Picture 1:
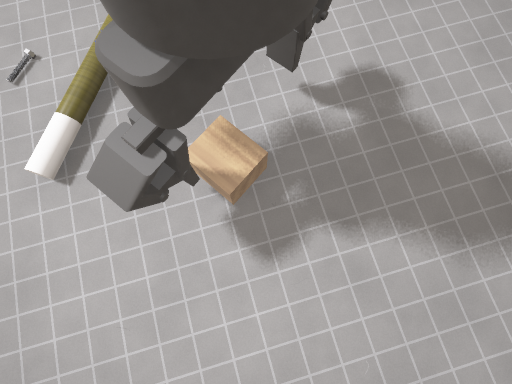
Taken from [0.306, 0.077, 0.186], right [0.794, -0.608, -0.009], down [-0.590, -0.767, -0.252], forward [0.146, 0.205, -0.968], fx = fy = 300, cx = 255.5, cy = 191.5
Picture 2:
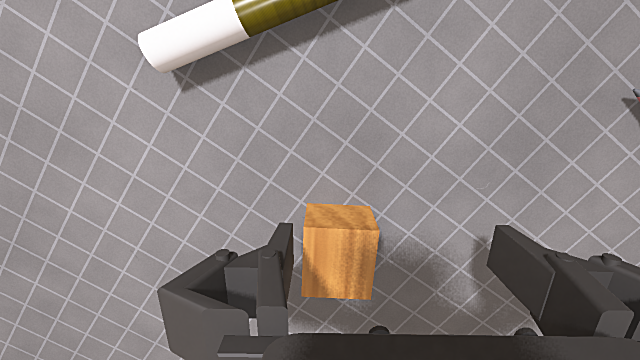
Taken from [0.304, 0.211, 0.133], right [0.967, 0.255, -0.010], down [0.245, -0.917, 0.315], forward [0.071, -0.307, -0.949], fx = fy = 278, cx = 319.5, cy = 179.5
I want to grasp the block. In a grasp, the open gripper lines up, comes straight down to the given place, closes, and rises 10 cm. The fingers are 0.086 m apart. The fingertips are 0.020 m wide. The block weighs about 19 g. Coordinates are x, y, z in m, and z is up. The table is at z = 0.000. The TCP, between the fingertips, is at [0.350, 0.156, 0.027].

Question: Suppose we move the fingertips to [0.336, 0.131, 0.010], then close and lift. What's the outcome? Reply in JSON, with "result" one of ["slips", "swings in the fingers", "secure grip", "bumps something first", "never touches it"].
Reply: {"result": "secure grip"}
